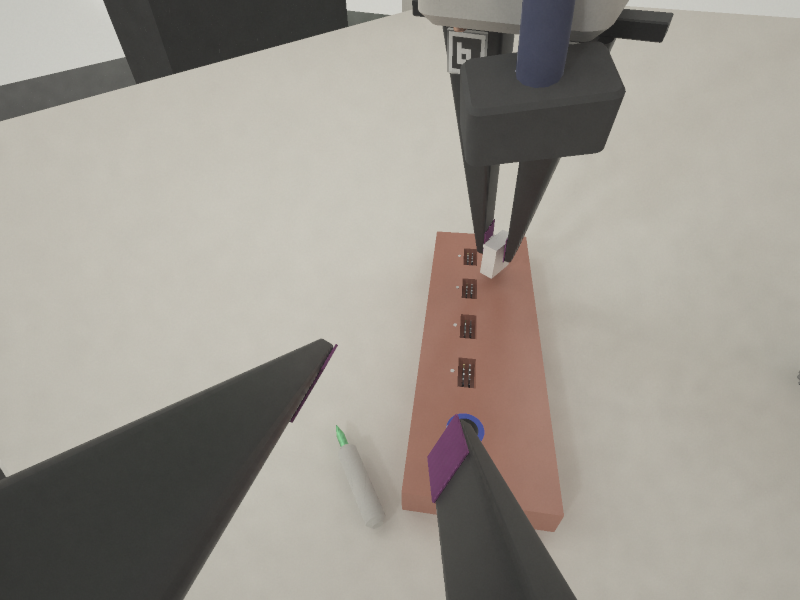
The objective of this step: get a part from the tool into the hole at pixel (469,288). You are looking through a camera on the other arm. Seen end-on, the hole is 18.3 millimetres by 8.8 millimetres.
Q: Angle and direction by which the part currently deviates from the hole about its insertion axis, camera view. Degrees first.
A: 36° clockwise

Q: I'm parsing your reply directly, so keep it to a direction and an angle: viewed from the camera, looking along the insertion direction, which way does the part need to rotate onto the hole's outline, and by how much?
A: counterclockwise 36°

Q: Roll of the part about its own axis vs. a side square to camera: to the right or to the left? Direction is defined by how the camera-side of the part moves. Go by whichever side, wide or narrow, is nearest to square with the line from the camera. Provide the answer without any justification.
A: left

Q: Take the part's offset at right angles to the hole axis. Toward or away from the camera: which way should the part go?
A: Toward the camera

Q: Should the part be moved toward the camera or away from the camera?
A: toward the camera

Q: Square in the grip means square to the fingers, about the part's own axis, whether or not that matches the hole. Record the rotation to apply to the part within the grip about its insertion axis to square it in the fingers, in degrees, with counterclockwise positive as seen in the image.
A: +13°

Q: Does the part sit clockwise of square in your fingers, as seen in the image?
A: Yes

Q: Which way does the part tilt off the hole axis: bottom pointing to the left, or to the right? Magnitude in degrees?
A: 1° left

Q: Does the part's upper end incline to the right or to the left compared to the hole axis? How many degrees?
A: 1° right
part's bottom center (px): (494, 268)
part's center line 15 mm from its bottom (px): (497, 249)
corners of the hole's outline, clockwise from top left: (462, 278), (477, 279), (476, 299), (461, 297)
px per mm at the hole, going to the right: 1.7
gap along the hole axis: 5.0 mm
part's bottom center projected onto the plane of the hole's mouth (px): (493, 275)
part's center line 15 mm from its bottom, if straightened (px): (497, 248)
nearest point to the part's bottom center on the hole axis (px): (470, 282)
